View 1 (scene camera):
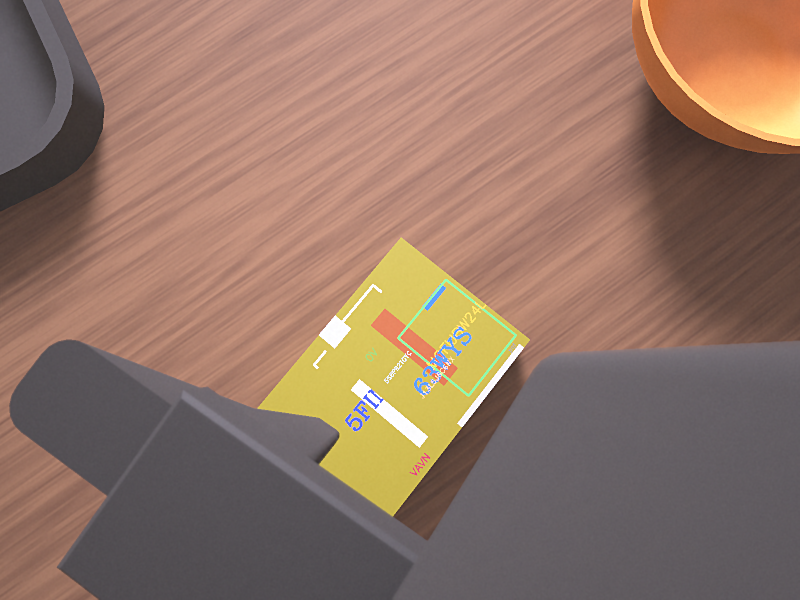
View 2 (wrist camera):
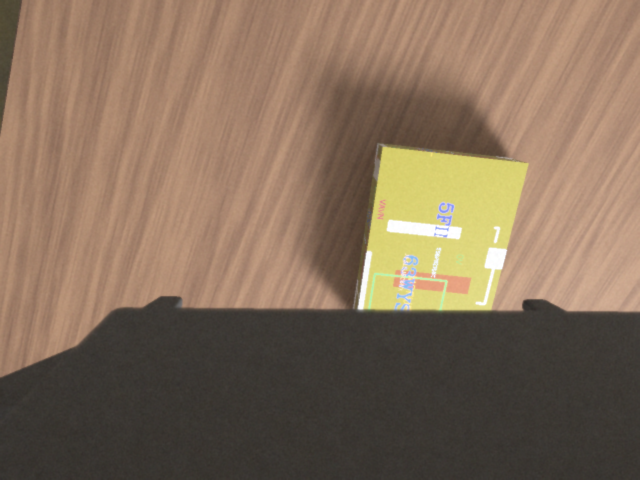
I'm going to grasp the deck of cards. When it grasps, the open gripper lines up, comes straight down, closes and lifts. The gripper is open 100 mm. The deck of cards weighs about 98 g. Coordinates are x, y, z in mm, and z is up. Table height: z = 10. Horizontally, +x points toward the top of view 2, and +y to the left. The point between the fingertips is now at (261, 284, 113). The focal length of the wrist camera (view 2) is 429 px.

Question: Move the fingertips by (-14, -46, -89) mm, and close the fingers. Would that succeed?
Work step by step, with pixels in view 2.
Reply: Open fingertips: (330, 248) and (529, 249)
Their height above the table: 14 mm
Way in: clear.
The fingers overlap it by 5 mm from their tips.
Width at the pads: 67 mm
Once gripped, the pads press on it about 5° from head-on.
Weight: about 98 g
Center of mass: (431, 246), 0 mm horizontally from the middle of where it's gripped
The pads can hold that.
Answer: Yes

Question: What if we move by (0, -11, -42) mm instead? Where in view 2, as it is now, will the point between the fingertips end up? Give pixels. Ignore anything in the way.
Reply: (373, 254)

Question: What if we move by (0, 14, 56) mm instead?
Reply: (295, 448)

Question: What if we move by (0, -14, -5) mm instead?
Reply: (397, 295)

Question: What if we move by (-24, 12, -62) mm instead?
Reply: (314, 290)

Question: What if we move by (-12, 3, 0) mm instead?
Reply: (341, 337)

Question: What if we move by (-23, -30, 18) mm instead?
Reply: (465, 408)

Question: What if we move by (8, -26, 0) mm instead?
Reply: (443, 276)
